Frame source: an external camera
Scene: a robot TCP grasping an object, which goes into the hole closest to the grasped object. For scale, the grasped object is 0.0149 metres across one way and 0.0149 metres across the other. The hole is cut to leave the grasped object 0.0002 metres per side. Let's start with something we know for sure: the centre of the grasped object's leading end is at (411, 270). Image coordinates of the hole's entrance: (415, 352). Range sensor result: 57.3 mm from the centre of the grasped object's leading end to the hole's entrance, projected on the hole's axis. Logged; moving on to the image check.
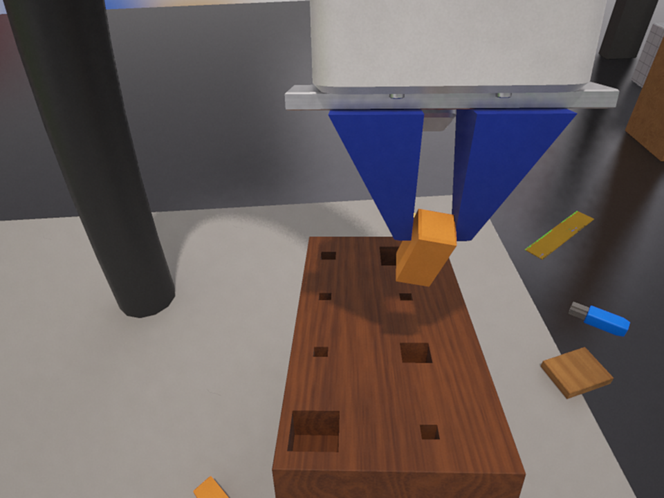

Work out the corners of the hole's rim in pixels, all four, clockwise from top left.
(399, 342), (428, 342), (432, 363), (402, 362)

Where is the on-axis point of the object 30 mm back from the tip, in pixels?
(434, 231)

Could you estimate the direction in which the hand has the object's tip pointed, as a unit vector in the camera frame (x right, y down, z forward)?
[-0.15, 0.54, 0.83]

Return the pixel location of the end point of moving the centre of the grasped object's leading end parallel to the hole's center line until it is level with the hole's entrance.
(404, 366)

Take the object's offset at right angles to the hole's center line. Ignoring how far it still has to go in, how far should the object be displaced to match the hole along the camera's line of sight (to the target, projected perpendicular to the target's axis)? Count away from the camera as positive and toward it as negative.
+11.3 mm

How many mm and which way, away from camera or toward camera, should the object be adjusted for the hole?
11.3 mm away from the camera.

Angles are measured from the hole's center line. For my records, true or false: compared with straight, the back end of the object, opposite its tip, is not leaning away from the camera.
True

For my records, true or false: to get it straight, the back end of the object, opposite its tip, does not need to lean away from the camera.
False

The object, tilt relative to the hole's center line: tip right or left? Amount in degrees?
left, 15 deg

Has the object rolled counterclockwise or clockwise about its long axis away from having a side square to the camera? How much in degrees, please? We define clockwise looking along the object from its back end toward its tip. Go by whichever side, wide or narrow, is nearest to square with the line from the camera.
counterclockwise, 25 deg

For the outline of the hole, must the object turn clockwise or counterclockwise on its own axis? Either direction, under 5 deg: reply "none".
none

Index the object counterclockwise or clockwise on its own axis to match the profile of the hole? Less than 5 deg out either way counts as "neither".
neither

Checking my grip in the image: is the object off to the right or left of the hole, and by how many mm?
Left, 5.0 mm

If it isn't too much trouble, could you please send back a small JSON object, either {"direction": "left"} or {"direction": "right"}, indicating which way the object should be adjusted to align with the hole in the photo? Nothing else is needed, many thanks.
{"direction": "right"}
